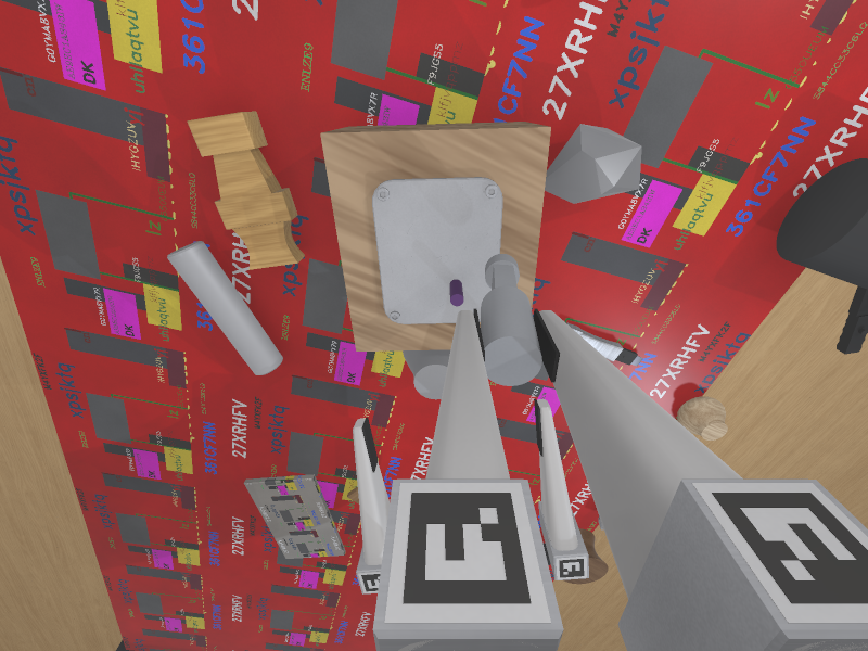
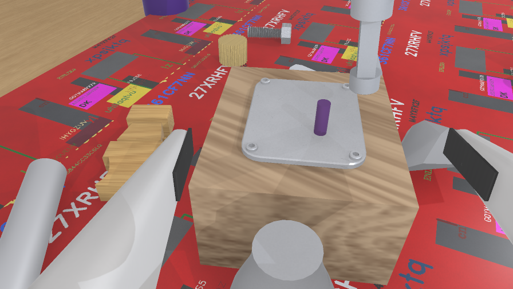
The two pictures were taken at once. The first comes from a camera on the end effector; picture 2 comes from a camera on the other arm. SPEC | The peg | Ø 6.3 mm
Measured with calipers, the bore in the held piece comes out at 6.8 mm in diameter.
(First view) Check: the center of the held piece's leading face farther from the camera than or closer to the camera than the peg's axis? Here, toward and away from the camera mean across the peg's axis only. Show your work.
The first view: leading end at (501, 268), peg at (457, 300)
The second view: leading end at (363, 87), peg at (324, 102)
Let g be the gap along the axis, d the offset away from the first view's camera, and s the offset to the right in the first view
s ≈ 22.0 mm
In the first view it looks -11.9 mm out along the axis: 0.45 g + 0.89 d - 0.13 s = -11.9
In the second view it looks 9.7 mm out along the axis: 0.84 g - 0.51 d + 0.16 s = 9.7
Solving: g = 0.9 mm, d = -10.6 mm
Answer: Closer
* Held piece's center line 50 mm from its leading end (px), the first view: (507, 328)
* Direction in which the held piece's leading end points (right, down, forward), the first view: [0.10, -0.51, 0.85]
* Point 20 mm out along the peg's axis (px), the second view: (329, 63)
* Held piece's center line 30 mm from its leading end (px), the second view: (369, 27)
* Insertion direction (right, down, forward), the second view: [-0.01, 0.77, 0.63]
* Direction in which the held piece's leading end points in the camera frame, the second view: [0.09, 0.77, 0.63]
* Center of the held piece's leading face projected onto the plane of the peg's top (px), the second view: (363, 88)
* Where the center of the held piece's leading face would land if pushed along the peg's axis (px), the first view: (501, 268)
